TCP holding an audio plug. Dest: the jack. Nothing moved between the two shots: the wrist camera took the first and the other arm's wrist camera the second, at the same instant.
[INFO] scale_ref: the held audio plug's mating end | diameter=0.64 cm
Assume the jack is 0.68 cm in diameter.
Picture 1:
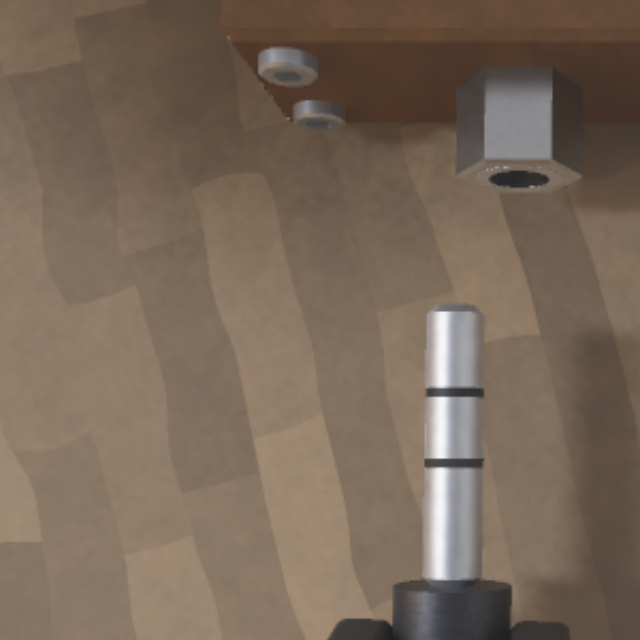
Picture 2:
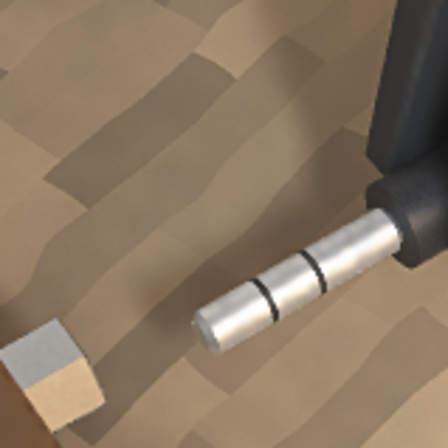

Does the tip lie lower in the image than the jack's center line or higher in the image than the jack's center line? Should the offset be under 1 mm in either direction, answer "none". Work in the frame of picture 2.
Lower

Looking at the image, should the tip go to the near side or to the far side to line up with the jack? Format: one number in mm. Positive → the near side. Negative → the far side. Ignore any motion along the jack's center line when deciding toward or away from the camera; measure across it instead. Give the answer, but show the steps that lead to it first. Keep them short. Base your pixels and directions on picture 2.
Picture 2: tip at (201, 336), jack at (80, 362)
Picture 1: tip at (455, 306), jack at (519, 179)
Let g be the gap along the axis, d the offset away from picture 2's camera, and s the offset downward in picture 2
s ≈ 4.8 mm
In picture 2 it looks 15.2 mm out along the axis: 0.99 g - 0.16 d = 15.2
In picture 1 it looks -6.8 mm across the axis (right is positive): 0.56 d - 0.83 s = -6.8
Solving: g = 14.5 mm, d = -5.0 mm
Final answer: -5.0

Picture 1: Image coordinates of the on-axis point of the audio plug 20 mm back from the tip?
(453, 491)

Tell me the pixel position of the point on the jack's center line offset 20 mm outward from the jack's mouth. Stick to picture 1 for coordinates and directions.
(517, 357)

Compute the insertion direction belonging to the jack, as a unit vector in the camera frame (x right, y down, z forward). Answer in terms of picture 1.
[0.01, -1.00, 0.08]

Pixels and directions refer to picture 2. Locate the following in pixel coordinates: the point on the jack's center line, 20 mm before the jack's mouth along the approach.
(209, 288)

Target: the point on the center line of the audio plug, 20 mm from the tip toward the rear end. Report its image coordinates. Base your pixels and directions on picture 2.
(329, 262)

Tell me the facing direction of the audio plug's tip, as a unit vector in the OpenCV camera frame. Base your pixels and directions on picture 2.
[-0.84, 0.51, -0.18]

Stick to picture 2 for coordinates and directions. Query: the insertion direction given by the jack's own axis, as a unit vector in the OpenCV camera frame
[-0.84, 0.51, -0.17]

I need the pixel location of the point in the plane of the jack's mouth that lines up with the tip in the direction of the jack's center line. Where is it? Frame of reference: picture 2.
(104, 391)

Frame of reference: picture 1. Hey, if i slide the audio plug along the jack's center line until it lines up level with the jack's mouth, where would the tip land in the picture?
(457, 175)

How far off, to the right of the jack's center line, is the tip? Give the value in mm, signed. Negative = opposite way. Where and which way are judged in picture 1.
-6.8

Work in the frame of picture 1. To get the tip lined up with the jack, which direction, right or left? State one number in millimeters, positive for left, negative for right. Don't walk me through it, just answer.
-6.8
